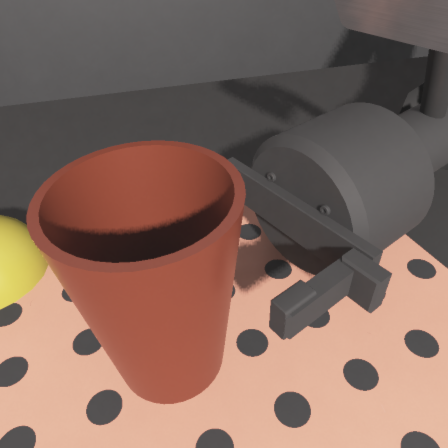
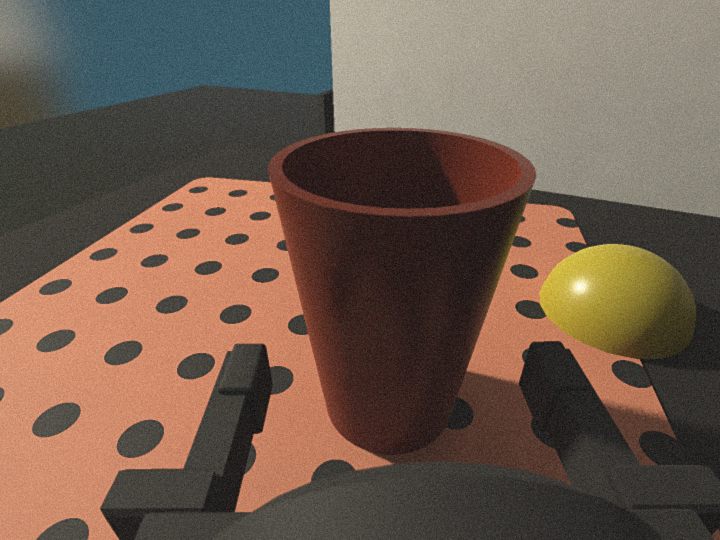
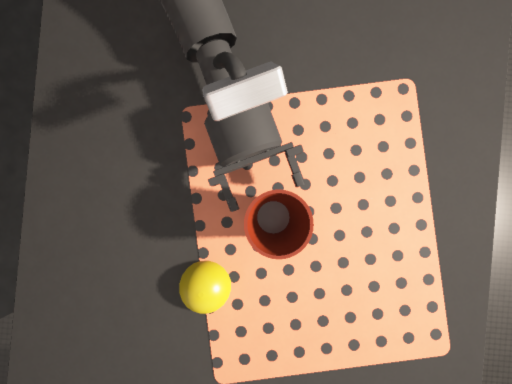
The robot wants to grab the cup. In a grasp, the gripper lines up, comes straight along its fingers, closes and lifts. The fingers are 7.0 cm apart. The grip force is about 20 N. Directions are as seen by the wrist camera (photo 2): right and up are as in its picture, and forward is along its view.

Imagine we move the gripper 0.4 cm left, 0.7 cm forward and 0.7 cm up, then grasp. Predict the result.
It slips out as the fingers close.

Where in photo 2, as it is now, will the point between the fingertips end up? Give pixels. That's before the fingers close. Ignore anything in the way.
(381, 336)

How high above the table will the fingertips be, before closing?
4.7 cm

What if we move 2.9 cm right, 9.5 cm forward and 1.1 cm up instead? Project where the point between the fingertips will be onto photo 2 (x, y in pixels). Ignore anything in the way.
(437, 300)

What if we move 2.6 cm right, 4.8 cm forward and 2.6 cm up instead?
(451, 269)

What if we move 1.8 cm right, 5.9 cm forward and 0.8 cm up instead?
(427, 313)

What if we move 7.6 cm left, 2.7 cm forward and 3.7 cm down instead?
(166, 454)
